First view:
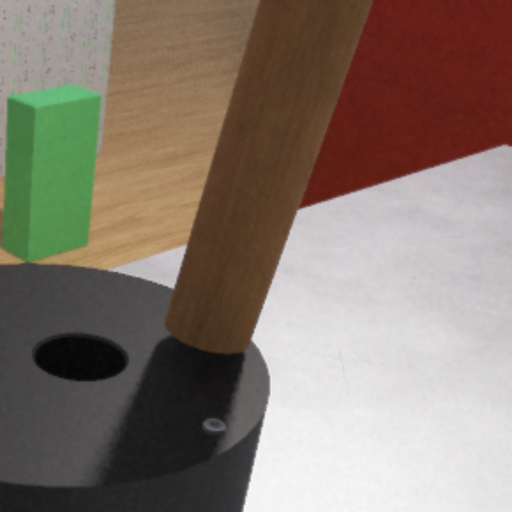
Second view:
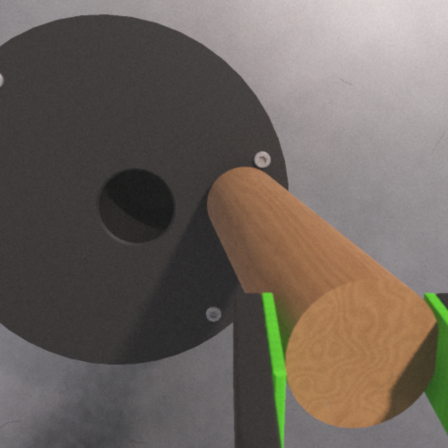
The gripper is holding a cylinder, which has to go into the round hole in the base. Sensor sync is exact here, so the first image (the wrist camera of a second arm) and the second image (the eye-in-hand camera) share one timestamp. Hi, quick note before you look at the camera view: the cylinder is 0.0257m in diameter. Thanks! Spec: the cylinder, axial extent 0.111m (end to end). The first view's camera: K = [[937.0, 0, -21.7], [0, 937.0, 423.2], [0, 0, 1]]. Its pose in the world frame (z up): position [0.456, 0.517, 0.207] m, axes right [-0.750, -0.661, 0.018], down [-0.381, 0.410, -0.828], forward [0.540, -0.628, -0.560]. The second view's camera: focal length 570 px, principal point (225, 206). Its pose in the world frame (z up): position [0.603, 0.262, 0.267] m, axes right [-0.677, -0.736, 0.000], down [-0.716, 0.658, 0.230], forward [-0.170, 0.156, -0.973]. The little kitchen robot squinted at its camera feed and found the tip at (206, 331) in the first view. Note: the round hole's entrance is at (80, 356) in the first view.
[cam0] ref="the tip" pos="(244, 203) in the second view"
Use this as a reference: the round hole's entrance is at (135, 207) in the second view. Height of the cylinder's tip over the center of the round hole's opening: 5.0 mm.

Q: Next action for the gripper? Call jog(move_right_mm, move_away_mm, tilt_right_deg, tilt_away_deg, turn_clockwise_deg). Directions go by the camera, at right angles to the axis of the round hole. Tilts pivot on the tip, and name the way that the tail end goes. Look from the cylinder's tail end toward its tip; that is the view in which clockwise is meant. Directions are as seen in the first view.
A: jog(-35.6, -14.4, -8, -3, 0)

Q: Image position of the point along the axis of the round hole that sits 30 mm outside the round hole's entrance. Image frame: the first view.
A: (88, 261)

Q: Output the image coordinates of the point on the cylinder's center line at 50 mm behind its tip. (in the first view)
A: (260, 166)

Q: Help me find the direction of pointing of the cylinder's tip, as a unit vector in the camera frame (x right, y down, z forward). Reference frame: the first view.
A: [-0.16, 0.83, 0.54]

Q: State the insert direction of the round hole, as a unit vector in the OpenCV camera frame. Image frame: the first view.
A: [-0.02, 0.83, 0.56]

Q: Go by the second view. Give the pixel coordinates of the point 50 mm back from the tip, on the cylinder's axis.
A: (276, 245)

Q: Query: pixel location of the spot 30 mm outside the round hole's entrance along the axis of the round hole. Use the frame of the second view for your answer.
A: (120, 230)

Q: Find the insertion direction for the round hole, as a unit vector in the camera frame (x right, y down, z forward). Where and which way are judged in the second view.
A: [0.00, -0.23, 0.97]

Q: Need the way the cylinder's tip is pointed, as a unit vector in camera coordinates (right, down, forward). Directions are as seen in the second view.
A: [-0.14, -0.22, 0.96]

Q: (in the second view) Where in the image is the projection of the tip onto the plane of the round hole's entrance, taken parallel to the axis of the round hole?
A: (243, 200)

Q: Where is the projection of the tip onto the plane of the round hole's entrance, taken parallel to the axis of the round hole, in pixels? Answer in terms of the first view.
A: (204, 346)
